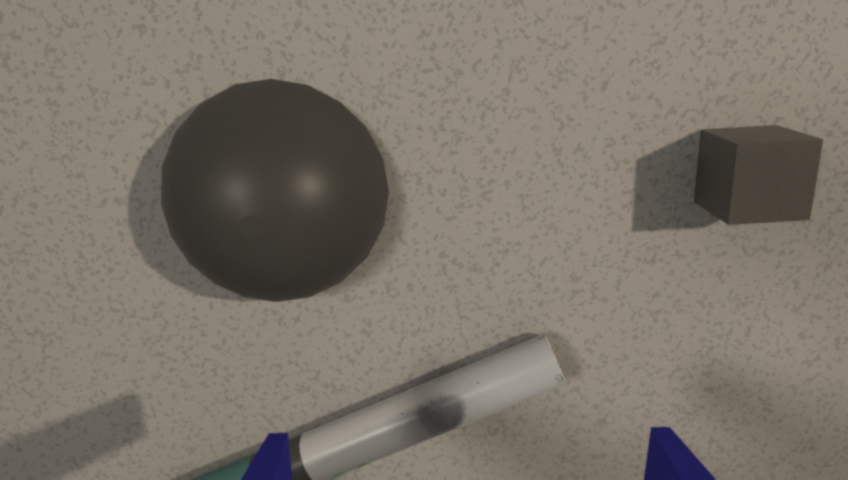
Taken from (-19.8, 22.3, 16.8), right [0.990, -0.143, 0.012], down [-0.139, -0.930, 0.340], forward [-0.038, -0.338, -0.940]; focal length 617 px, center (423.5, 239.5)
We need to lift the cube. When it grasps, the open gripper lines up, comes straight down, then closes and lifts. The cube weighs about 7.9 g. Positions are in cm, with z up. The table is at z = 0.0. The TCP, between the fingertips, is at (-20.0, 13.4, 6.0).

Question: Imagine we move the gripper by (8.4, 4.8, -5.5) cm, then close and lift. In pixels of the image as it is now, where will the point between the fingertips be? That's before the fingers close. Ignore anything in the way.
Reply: (745, 132)

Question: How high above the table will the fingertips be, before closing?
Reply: 0.5 cm

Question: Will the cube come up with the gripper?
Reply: Yes.

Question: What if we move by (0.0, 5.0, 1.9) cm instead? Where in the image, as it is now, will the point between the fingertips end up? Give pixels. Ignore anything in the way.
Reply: (440, 285)

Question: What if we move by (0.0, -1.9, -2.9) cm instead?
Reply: (468, 442)
